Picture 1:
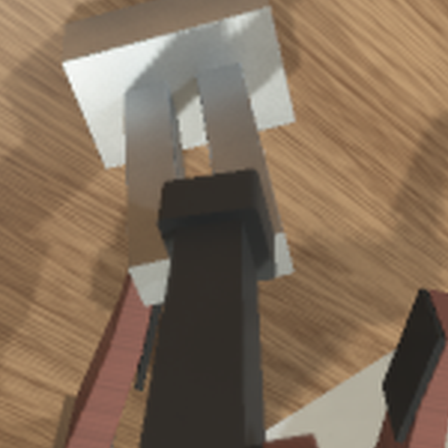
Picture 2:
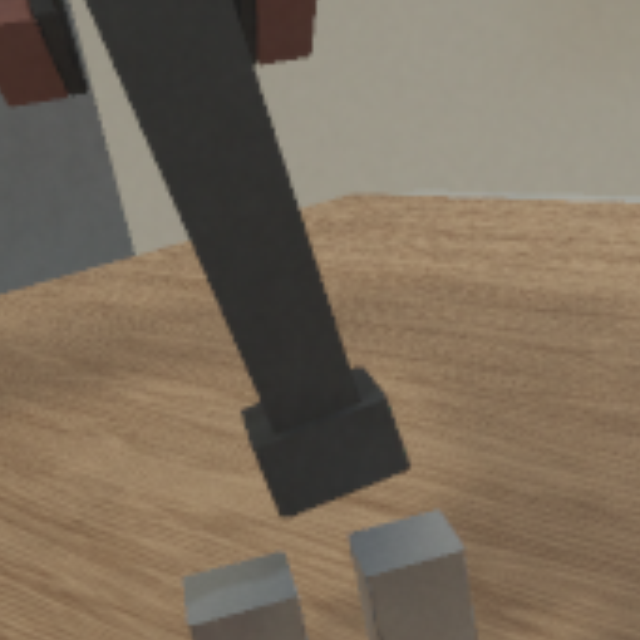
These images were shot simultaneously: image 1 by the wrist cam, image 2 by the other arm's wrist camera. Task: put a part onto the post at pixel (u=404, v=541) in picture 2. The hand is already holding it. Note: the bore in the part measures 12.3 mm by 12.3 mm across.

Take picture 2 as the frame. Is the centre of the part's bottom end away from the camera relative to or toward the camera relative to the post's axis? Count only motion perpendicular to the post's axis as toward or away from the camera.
away
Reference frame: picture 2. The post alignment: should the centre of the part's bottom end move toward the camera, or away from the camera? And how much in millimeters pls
toward, 17.6 mm
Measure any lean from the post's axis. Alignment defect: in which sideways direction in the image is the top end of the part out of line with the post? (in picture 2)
Left
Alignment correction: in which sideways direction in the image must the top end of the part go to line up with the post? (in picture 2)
Right
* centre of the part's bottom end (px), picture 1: (219, 209)
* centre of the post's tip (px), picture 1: (259, 259)
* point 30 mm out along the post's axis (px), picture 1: (288, 393)
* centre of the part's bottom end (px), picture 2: (337, 472)
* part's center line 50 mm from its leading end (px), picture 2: (193, 94)
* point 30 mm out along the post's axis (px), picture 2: (360, 299)
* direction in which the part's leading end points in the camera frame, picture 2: [0.25, 0.89, 0.37]
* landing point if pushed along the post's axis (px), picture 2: (341, 492)
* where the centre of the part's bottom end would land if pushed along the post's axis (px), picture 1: (217, 198)
